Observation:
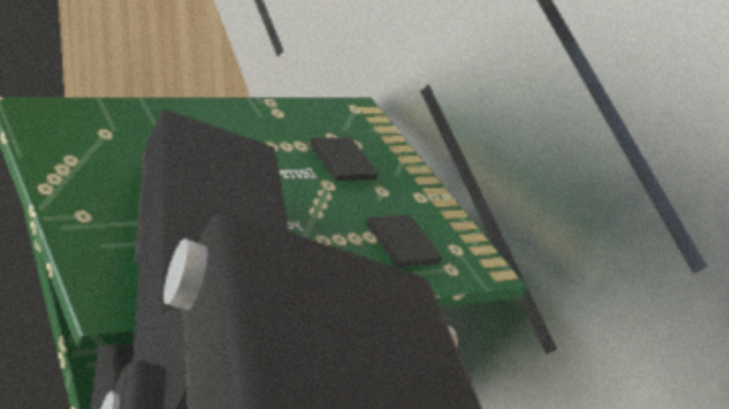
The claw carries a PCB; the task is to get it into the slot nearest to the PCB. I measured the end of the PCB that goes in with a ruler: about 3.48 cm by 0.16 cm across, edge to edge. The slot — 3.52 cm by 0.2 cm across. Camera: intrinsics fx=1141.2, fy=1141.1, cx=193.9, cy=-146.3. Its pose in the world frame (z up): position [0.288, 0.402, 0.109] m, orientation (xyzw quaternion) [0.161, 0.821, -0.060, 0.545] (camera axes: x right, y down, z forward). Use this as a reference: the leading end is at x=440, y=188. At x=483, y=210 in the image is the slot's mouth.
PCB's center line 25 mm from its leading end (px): x=276, y=196
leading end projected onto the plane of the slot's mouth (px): x=456, y=186
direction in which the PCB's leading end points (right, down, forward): [0.87, 0.10, 0.48]

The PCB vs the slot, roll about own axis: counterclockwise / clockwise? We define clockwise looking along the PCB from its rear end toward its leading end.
counterclockwise

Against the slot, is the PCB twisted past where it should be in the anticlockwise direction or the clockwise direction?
anticlockwise

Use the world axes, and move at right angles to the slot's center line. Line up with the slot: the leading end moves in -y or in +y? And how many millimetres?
3.3 mm +y
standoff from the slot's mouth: 3.0 mm

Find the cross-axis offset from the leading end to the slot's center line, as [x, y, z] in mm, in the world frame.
[-3.6, 3.3, -0.7]

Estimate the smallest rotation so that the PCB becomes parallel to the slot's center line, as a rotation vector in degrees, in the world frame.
[-2, -7, -1]
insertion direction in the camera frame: [0.80, 0.11, 0.59]

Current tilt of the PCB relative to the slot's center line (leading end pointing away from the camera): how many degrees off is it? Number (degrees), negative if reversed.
-7

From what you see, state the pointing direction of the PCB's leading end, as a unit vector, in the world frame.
[0.14, 0.14, -0.98]
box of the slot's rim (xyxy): [419, 83, 557, 355]

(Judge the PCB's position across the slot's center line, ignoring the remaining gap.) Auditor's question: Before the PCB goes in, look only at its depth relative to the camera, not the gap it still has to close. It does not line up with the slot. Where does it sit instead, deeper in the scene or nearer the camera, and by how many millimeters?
Deeper in the scene, 3.8 mm

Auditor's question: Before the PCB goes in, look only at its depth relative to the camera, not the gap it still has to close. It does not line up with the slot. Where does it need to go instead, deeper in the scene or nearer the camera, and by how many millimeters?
Nearer the camera, 3.8 mm

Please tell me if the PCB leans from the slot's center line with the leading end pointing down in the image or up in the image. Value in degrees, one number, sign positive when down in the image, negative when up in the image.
2

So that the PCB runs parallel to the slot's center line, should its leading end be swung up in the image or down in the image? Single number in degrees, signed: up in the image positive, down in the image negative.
2
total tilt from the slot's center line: 7 degrees
